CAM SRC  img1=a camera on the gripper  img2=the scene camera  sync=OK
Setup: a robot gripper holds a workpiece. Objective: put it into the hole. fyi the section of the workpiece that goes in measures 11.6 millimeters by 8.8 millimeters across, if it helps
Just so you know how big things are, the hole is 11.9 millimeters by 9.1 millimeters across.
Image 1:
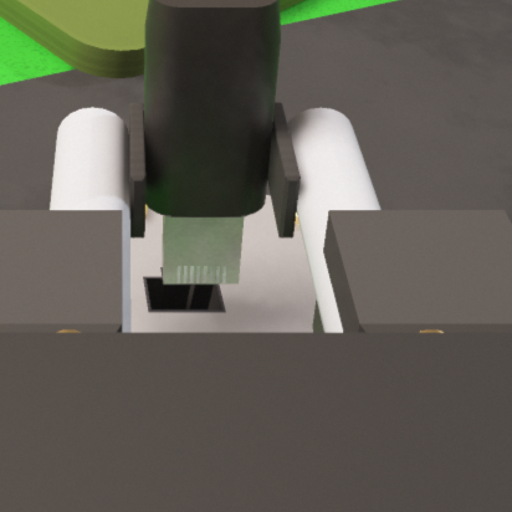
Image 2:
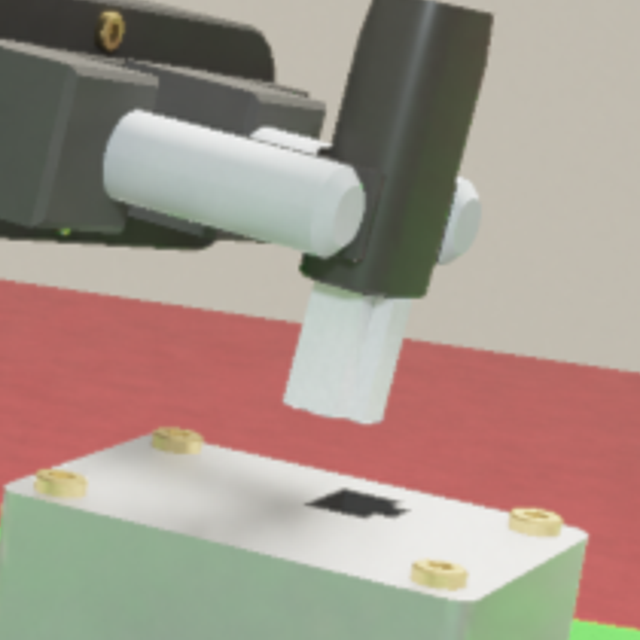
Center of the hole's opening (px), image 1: (183, 294)
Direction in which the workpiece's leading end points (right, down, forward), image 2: [-0.22, 0.96, 0.19]

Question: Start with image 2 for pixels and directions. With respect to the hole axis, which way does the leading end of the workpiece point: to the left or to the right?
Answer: Left

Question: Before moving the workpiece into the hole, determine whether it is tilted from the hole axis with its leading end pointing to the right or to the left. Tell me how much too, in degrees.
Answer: 6° left
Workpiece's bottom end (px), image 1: (199, 270)

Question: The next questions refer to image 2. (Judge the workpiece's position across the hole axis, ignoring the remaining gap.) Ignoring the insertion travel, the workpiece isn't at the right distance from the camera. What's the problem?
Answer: It's too far from the camera.

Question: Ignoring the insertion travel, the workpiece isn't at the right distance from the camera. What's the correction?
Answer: Bring it closer to the camera.

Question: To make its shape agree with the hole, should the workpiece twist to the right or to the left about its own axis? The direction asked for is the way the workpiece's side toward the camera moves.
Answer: Right
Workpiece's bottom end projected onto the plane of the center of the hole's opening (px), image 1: (189, 315)
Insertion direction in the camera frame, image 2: [-0.11, 0.96, 0.25]
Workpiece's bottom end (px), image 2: (329, 410)
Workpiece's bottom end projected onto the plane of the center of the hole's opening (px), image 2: (316, 495)

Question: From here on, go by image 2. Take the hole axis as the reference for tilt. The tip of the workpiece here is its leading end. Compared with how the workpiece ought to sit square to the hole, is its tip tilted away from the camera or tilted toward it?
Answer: Toward it

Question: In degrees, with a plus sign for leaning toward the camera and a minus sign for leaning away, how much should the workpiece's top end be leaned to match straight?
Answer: +4°
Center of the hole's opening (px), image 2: (354, 503)
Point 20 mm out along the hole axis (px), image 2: (380, 338)
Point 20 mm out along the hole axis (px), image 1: (202, 204)
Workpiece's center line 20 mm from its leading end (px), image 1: (205, 167)
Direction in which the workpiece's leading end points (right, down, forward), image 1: [0.00, 0.85, 0.53]
